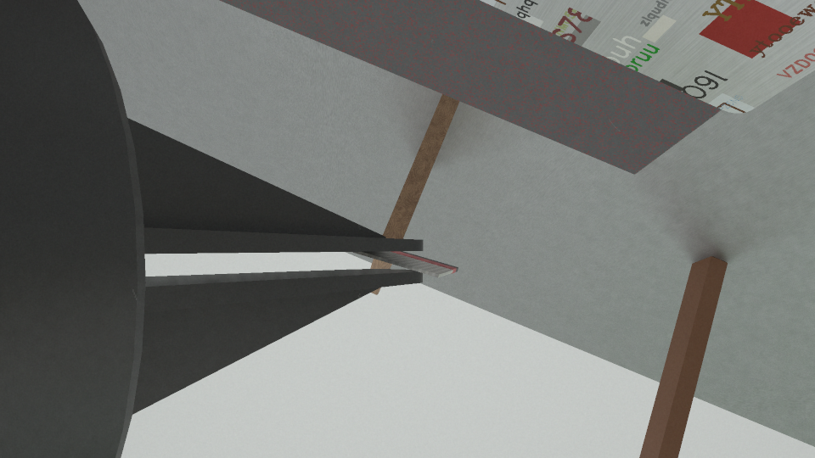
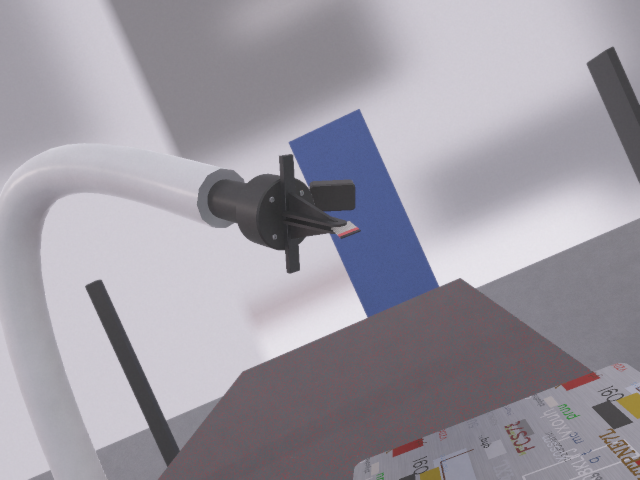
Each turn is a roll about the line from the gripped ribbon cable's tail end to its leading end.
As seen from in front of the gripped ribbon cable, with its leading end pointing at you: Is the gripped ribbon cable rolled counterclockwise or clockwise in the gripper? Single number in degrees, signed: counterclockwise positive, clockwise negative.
15.5
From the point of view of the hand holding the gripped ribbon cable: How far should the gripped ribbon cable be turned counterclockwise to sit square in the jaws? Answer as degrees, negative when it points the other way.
15.5
